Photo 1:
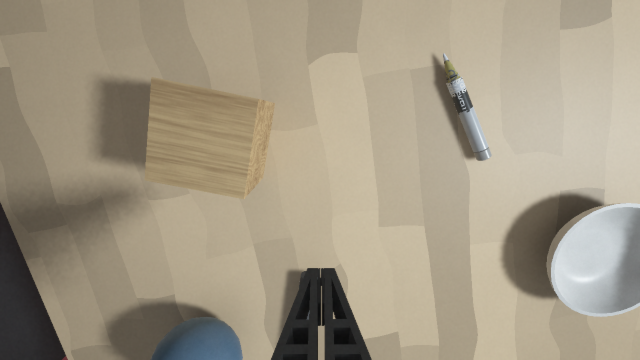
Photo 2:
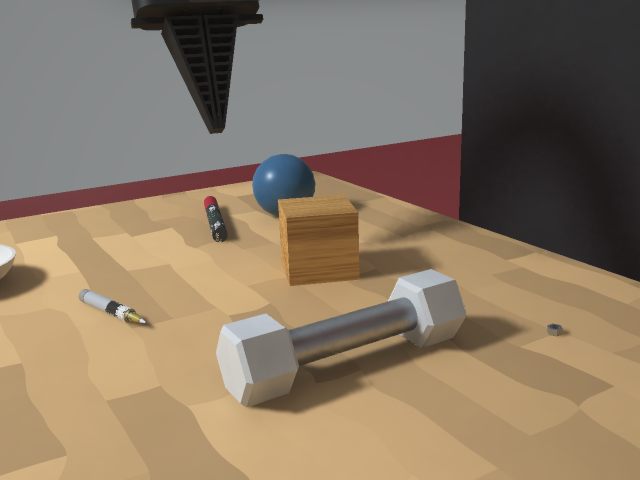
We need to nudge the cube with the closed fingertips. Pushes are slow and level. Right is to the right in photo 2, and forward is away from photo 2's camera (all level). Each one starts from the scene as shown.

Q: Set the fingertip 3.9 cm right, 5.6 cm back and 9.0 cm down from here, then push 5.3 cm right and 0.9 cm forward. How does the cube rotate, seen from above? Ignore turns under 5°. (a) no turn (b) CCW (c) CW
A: b

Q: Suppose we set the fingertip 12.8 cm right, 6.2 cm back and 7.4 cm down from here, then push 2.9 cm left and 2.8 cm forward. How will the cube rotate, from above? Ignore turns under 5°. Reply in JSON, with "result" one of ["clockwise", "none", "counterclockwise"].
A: {"result": "counterclockwise"}

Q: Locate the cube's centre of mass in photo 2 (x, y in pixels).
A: [317, 238]

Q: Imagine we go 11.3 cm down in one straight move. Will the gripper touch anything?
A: No
